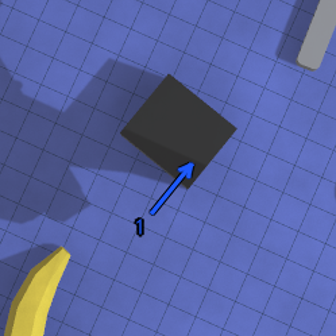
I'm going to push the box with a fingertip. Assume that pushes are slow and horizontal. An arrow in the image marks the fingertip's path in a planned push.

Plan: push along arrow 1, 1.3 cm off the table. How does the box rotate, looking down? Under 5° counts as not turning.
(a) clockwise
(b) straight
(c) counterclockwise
c
